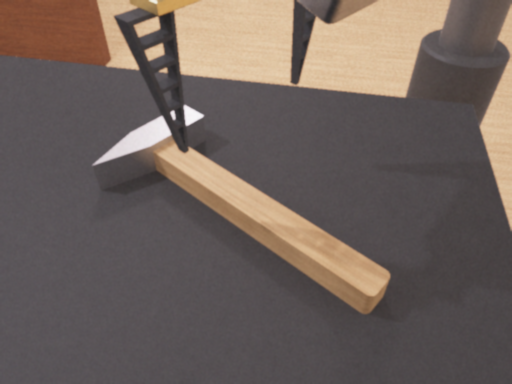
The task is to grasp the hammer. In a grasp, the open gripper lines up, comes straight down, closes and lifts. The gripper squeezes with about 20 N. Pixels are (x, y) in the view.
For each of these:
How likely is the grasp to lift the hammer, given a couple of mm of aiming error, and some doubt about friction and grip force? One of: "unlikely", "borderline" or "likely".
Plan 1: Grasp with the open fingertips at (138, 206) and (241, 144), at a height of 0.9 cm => likely
